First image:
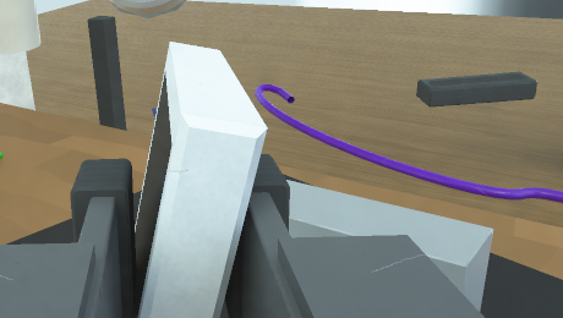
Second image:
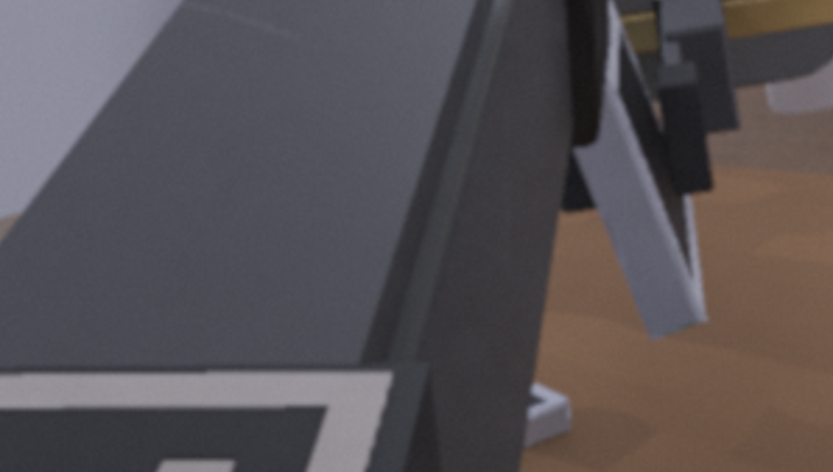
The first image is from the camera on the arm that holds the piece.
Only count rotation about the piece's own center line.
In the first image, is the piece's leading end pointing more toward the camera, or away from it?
away
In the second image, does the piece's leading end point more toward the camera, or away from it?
toward
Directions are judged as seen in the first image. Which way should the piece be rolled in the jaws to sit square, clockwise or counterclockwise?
counterclockwise
